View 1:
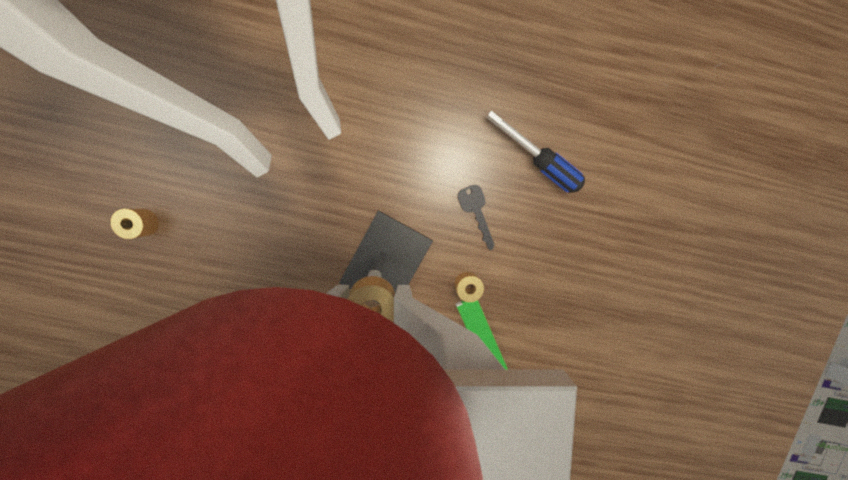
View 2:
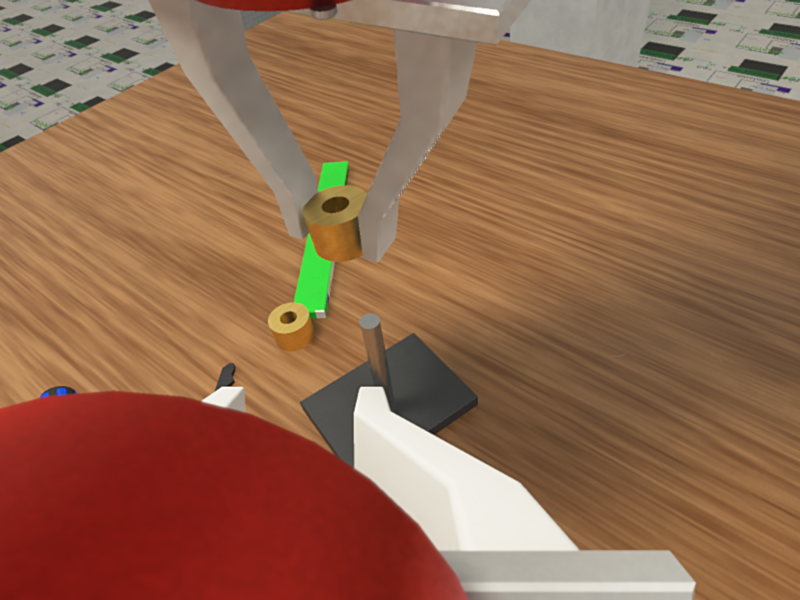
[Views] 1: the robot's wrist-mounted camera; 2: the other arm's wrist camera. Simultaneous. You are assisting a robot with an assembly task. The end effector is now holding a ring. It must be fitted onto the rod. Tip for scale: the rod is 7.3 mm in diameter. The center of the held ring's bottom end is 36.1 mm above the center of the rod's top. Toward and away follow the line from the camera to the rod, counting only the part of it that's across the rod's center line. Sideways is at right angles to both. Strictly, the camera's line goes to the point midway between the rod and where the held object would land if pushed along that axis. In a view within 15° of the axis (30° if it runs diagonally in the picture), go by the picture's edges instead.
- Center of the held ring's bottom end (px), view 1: (372, 298)
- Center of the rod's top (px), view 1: (374, 276)
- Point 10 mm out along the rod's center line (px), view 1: (372, 281)
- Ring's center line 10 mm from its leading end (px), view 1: (371, 306)
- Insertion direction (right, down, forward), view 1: [-0.06, -0.14, 0.99]
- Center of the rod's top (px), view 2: (369, 321)
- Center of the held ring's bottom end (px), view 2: (346, 241)
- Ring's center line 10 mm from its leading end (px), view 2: (338, 215)
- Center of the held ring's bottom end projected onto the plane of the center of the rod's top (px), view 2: (363, 318)
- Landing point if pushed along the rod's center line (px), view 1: (379, 276)

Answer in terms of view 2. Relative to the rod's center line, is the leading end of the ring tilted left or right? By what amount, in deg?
3 deg right
